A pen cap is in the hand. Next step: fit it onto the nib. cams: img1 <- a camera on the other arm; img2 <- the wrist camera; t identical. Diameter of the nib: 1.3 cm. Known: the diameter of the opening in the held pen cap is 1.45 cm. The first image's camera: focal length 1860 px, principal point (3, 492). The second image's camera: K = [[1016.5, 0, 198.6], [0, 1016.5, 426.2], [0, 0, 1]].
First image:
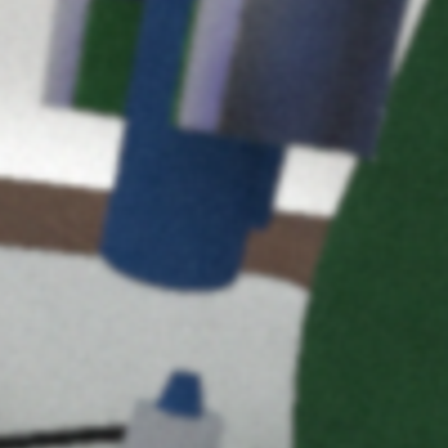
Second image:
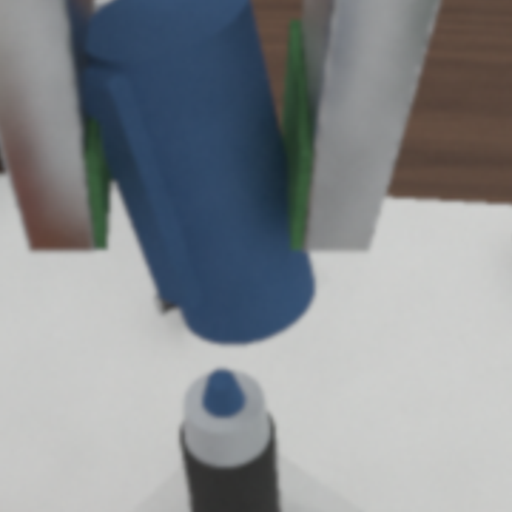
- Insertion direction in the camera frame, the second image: [0.09, 0.59, 0.80]
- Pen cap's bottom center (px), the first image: (168, 265)
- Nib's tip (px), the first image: (186, 373)
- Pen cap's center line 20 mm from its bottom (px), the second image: (211, 173)
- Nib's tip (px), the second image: (221, 378)
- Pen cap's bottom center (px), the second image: (248, 298)
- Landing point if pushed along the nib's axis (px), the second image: (252, 361)
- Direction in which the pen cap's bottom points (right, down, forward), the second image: [0.26, 0.65, 0.71]
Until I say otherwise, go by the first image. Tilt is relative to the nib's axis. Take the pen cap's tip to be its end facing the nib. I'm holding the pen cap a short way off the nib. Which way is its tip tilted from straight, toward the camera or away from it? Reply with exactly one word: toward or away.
away
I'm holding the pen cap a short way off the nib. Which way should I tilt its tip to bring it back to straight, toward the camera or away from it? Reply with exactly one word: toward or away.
toward
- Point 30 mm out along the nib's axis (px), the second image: (203, 217)
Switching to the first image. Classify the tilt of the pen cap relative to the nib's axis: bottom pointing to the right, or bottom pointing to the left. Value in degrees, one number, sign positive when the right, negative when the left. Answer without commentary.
-1.1
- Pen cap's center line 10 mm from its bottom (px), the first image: (184, 191)
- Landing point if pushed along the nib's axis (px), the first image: (149, 363)
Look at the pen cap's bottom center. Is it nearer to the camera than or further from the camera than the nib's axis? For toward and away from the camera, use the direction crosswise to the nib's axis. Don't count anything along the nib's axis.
Further
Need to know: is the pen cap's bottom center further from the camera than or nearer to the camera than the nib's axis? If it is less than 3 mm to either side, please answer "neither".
neither
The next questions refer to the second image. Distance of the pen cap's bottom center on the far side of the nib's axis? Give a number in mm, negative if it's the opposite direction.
3
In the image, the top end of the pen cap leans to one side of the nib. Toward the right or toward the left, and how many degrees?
Toward the left, 9.6°
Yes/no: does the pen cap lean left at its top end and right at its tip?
yes
